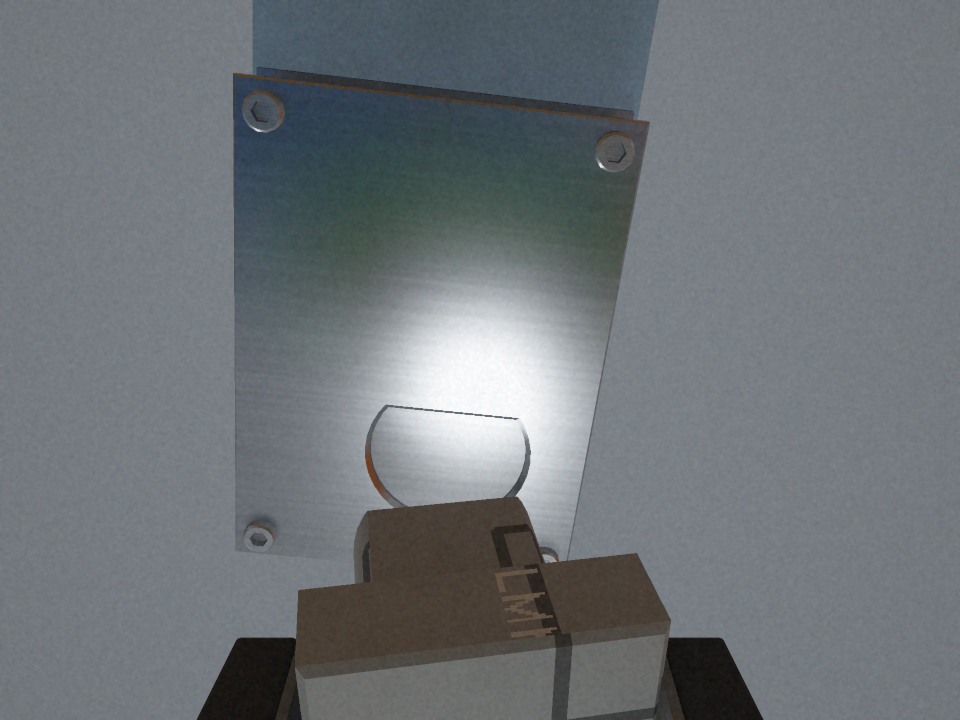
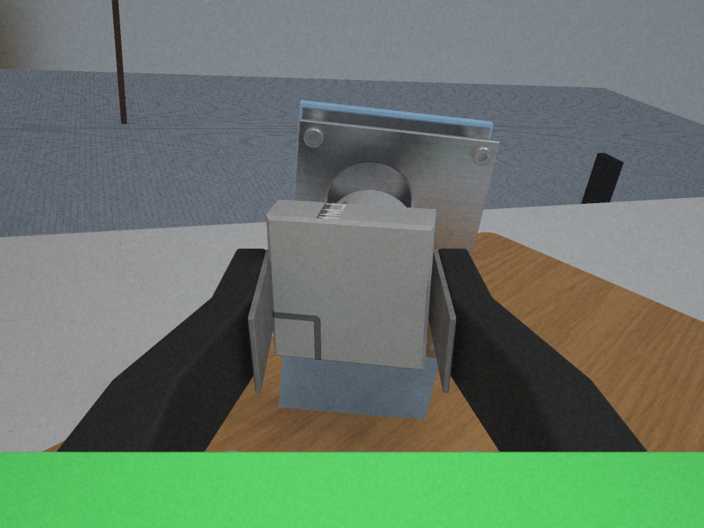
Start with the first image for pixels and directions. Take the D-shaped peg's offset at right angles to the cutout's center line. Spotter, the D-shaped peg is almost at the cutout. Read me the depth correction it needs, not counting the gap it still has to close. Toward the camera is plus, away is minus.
+1.2 mm
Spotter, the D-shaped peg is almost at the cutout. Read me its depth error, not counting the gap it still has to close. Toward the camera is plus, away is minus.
-1.2 mm
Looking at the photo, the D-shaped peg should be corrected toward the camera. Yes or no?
Yes
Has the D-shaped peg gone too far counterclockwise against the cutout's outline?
Yes
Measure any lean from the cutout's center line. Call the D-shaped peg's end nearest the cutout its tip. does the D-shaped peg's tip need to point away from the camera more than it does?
yes
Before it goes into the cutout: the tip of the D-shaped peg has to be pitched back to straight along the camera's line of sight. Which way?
Away from the lens
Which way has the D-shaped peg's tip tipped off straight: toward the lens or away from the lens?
Toward the lens, by 3.1°.
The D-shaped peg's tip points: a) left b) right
a
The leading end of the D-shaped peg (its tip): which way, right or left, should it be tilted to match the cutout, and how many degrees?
Right, 9.7°
